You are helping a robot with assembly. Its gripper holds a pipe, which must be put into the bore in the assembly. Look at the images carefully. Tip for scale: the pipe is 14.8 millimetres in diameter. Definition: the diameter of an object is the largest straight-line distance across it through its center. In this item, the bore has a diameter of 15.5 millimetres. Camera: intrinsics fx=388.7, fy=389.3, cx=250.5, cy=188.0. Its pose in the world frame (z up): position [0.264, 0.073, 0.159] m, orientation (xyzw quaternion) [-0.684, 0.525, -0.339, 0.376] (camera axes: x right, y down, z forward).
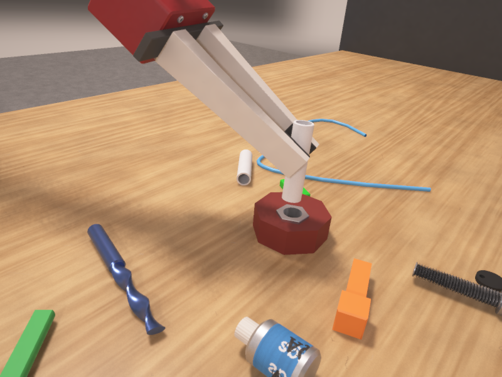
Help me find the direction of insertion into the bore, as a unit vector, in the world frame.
[0.00, 0.00, -1.00]
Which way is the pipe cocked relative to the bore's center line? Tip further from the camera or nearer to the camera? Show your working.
If it were straight, the pipe would be seen about 60° from end-on
It's seen about 65° from end-on
Its upper end leans 65 - 60 = 5° further from the camera, so its tip points nearer to the camera
So: Nearer
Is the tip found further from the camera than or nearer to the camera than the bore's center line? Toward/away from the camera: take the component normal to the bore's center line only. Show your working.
Tip at x=291, y=198, bore at x=292, y=212
Gap along the axis ≈ 19.6 mm
Pushed straight in, it lands at x=288, y=219
Its miss has a component of 7.7 px nearer to the camera
Scale that way ≈ 0.67 px/mm
Offset = 7.7 / 0.67 = 11.5 mm
So: Nearer
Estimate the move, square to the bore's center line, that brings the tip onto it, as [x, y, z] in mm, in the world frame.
[11.5, -1.9, 0.0]
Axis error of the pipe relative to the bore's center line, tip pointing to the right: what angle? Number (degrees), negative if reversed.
-1
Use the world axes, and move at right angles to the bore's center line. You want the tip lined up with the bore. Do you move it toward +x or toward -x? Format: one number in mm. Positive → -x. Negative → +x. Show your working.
Move to the right ≈ 2.6 mm, along [0.06, -1.00, 0.00]
Move further from the camera ≈ 11.4 mm, along [1.00, 0.06, 0.00]
x: 2.6 × 0.06 + 11.4 × 1.0 = 11.6 mm
So: -11.6
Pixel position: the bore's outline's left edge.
x=283, y=211
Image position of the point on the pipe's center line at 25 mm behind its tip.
x=296, y=168
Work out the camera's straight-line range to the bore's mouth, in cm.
31.9 cm
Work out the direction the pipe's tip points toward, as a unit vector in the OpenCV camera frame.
[-0.11, 0.90, 0.41]
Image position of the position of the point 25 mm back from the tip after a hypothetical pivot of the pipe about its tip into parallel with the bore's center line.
x=295, y=169
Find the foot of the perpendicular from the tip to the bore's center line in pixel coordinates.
x=295, y=191
